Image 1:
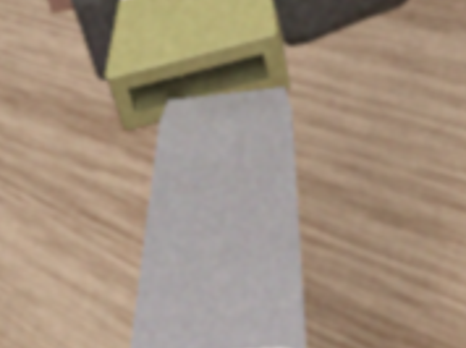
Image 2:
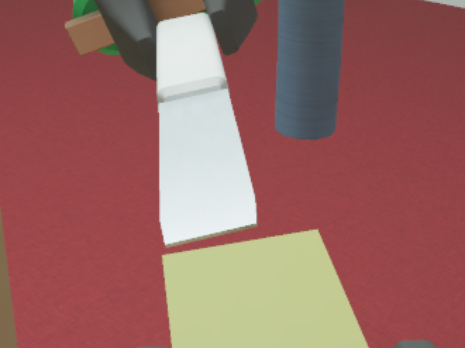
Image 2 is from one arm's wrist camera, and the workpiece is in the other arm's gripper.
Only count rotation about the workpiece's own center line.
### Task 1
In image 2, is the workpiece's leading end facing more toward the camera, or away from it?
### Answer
Toward
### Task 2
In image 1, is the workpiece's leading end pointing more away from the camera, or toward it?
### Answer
Away
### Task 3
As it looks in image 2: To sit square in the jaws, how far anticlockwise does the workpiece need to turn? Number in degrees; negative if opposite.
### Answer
8
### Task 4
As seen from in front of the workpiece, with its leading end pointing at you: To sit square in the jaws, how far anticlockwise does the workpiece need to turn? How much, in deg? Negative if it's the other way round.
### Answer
8
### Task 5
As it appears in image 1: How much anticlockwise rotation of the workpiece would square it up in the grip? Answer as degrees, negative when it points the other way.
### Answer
-8
